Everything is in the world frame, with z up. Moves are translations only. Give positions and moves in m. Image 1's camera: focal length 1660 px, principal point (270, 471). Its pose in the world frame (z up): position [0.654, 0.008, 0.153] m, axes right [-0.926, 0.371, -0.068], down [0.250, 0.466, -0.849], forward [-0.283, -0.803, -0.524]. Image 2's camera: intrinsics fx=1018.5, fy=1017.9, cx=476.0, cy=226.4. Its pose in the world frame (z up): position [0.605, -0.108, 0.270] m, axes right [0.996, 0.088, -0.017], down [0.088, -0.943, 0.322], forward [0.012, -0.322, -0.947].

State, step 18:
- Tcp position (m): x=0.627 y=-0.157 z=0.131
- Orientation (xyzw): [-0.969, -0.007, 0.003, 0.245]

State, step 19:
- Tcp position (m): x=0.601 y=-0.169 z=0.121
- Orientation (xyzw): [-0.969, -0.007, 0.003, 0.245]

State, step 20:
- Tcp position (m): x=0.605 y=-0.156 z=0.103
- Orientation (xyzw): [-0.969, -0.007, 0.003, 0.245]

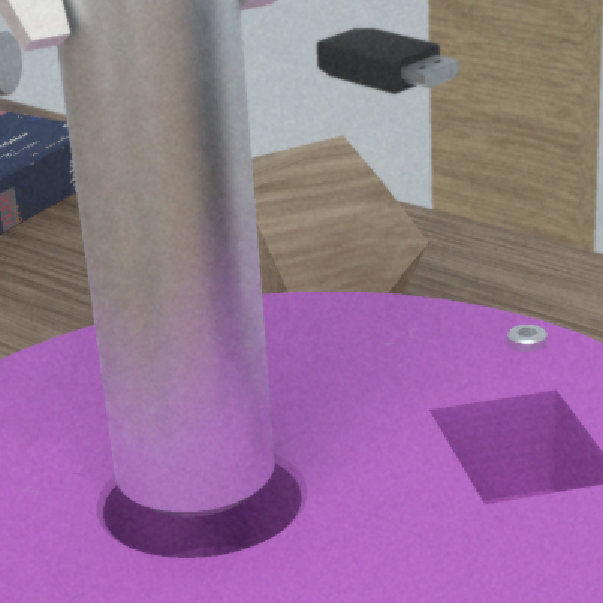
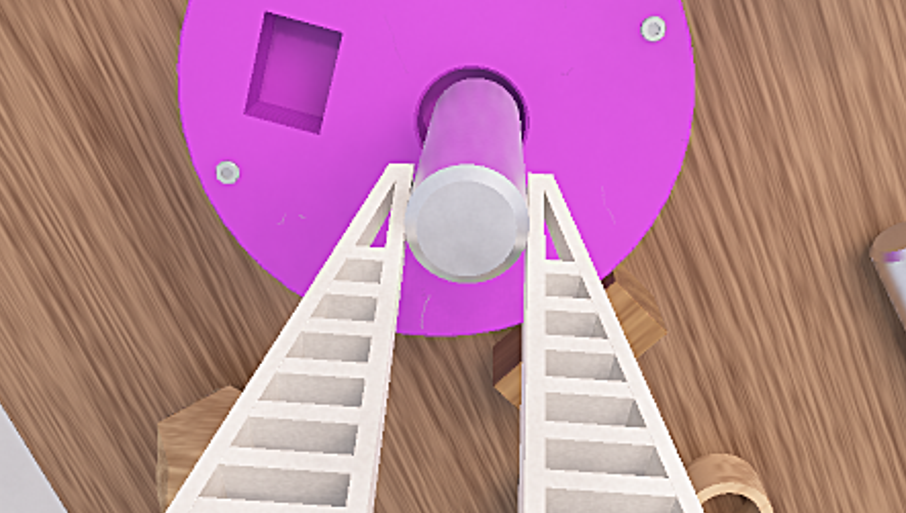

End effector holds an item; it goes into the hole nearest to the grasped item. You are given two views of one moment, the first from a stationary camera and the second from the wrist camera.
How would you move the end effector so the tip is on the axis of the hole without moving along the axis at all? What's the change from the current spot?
x=-0.001 y=-0.002 z=0.000
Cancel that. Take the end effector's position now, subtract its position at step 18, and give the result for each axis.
x=-0.022 y=0.001 z=-0.028
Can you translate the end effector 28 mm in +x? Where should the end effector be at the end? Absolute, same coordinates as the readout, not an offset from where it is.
x=0.633 y=-0.156 z=0.103
